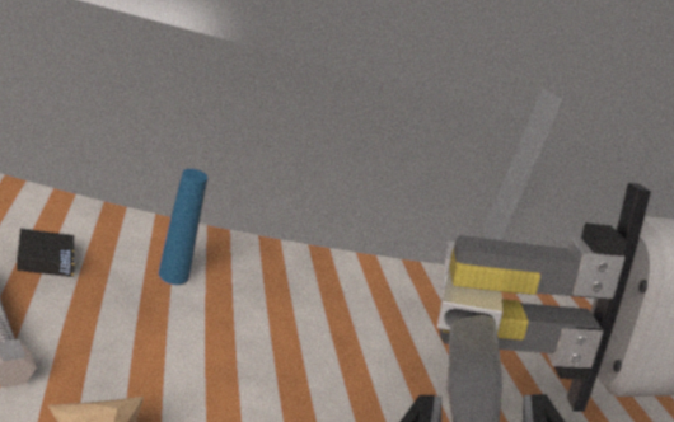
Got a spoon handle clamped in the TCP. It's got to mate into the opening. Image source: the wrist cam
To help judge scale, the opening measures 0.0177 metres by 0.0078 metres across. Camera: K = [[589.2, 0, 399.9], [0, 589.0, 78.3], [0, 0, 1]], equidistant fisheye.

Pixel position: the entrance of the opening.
(469, 320)

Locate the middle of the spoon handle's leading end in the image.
(472, 320)

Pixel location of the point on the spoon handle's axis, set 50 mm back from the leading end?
(475, 405)

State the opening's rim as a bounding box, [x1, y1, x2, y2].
[443, 308, 495, 332]

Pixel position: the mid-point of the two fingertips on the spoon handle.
(482, 412)

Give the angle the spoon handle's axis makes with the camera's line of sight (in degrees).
25°

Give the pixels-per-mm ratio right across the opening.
3.0

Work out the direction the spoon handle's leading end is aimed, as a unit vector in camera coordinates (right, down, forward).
[0.10, -0.02, 0.99]

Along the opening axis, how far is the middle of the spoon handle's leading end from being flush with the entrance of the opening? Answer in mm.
12.0 mm

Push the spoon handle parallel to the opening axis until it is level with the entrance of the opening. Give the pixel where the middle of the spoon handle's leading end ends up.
(473, 304)

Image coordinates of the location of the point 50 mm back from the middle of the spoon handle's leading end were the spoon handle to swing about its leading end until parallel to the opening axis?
(467, 411)

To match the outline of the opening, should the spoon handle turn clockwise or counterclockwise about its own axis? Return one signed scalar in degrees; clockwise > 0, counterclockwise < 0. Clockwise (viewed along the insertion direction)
+21

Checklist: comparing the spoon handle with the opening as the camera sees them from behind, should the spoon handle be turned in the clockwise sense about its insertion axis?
Yes

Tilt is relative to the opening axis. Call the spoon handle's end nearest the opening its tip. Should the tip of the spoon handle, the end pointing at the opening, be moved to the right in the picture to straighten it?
Yes

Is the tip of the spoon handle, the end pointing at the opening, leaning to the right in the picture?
No

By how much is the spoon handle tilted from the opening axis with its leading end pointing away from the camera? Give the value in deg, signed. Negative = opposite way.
+2

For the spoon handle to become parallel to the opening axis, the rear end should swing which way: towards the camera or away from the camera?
Away

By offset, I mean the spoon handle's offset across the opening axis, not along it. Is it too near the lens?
Yes

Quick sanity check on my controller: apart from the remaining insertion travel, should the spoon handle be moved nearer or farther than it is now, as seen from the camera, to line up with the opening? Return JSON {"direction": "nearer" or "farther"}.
{"direction": "farther"}

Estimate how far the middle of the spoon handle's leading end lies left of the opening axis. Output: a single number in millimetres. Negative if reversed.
-1.0

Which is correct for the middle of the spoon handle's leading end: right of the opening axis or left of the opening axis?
Right
